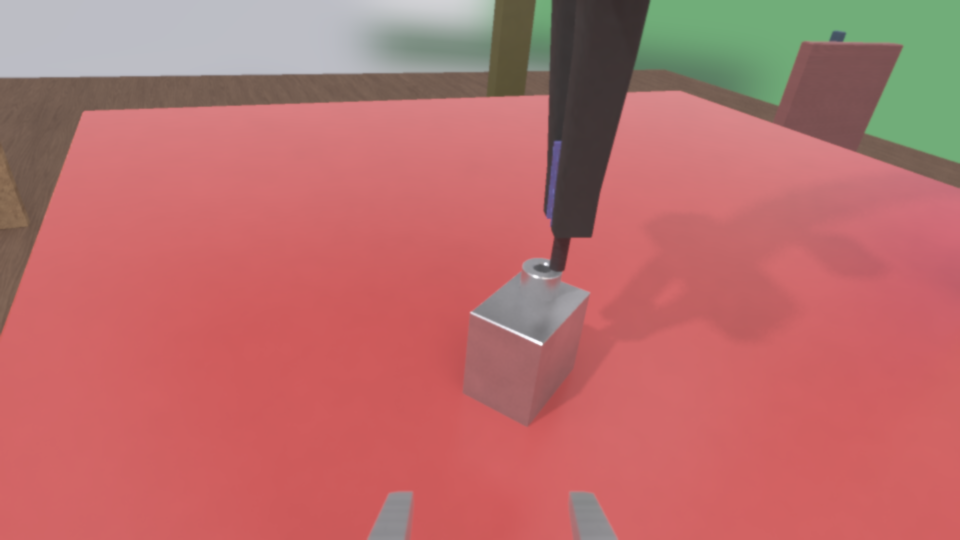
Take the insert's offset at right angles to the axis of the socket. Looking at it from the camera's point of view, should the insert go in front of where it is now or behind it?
behind
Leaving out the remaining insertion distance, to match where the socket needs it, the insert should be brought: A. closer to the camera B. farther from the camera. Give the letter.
B
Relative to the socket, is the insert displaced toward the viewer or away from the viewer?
Toward the viewer
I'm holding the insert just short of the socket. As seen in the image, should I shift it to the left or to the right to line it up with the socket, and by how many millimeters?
To the left, 6.6 mm
